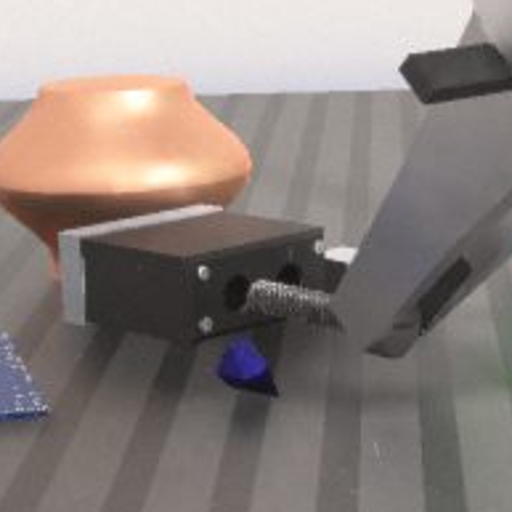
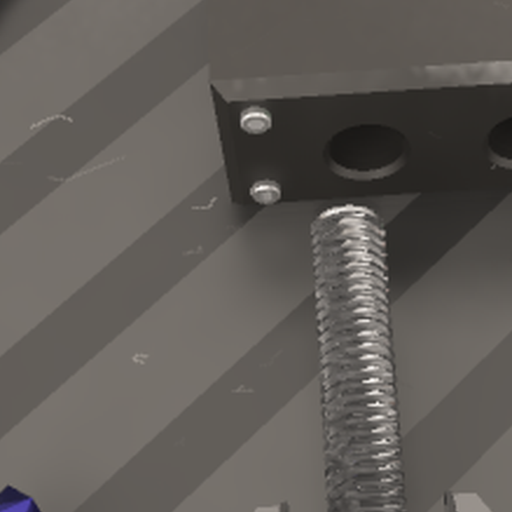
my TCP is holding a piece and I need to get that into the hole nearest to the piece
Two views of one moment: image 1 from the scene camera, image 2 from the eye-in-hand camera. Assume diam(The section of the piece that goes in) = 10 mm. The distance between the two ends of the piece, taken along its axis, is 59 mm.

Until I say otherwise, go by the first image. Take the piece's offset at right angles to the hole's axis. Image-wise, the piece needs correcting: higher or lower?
Lower

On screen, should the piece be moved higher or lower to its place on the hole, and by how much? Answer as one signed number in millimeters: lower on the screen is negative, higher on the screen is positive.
-0.8 mm

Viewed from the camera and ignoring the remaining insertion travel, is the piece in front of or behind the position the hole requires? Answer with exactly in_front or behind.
in_front

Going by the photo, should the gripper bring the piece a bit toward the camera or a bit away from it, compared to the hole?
A bit away from the camera, 3.9 mm.

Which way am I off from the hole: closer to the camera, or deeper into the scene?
Closer to the camera.
